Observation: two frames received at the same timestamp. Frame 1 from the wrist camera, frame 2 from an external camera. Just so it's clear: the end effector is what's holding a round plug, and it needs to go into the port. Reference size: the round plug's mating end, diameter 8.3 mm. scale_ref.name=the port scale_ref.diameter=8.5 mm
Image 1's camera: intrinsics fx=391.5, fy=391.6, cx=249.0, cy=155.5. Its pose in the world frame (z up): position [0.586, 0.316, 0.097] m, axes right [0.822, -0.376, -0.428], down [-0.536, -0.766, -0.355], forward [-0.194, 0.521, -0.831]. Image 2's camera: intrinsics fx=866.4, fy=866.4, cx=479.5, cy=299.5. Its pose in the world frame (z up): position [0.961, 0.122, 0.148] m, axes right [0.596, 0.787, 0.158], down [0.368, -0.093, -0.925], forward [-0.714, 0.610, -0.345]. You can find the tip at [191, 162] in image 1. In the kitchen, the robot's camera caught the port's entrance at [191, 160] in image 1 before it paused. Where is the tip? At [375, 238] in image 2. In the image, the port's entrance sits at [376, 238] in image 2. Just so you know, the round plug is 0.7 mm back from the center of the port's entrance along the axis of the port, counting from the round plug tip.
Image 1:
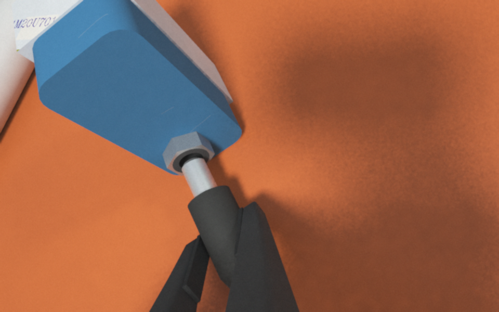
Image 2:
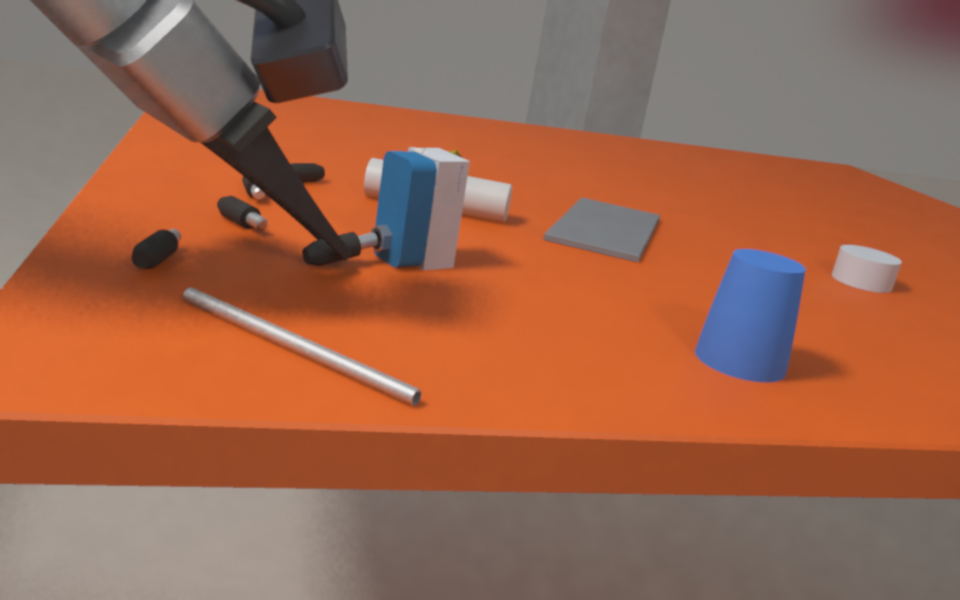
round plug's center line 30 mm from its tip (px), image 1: [230, 242]
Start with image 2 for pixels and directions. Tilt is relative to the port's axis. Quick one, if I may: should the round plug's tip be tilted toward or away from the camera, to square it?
Away
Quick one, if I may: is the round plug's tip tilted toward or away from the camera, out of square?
Toward
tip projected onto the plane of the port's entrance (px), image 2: [376, 238]
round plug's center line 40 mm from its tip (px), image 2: [314, 254]
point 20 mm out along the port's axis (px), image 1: [210, 210]
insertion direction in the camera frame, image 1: [-0.38, -0.77, 0.52]
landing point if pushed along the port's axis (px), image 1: [191, 160]
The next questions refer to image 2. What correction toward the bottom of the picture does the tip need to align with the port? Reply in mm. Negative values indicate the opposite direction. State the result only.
0.1
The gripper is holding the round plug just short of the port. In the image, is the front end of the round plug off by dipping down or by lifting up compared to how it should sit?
up
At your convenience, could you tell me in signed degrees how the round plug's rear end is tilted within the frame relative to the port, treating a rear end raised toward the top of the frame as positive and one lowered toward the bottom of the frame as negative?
-10°
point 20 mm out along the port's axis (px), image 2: [347, 240]
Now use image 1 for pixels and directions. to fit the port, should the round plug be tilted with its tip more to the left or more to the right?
right
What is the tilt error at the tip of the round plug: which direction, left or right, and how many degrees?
Left, 4°
